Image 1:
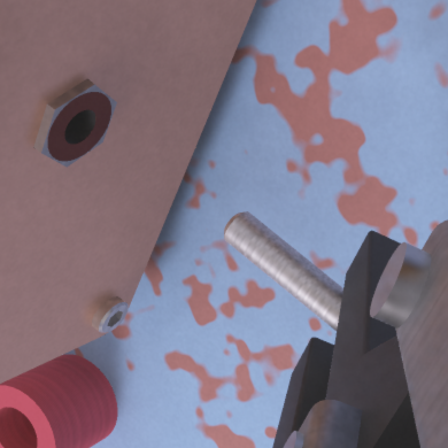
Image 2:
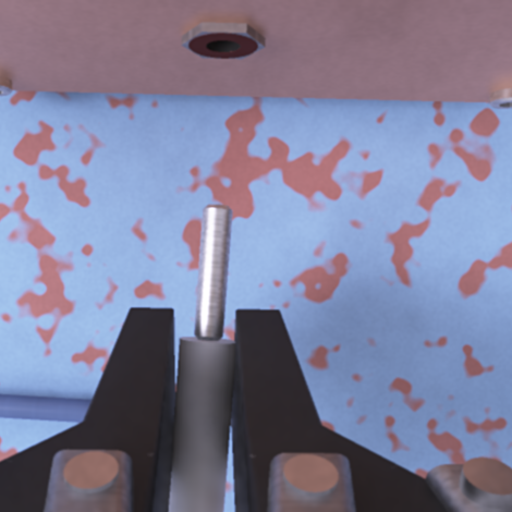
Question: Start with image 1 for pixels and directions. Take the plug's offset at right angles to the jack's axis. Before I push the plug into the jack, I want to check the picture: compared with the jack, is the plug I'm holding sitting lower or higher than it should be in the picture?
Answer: higher

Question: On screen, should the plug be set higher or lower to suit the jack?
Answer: lower

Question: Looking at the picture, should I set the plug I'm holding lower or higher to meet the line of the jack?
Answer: lower

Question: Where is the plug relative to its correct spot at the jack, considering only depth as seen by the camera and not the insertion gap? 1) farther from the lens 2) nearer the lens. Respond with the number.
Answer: 1

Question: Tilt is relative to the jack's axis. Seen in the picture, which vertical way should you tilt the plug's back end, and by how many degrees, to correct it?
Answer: Up, 2°

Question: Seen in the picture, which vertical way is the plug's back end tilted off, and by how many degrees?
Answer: Down, 2°
